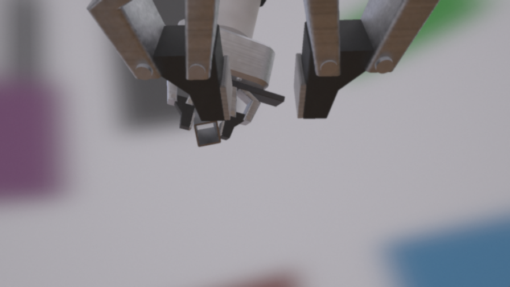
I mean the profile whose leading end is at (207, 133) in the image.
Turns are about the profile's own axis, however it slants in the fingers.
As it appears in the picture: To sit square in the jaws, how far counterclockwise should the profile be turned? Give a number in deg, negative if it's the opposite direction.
-26
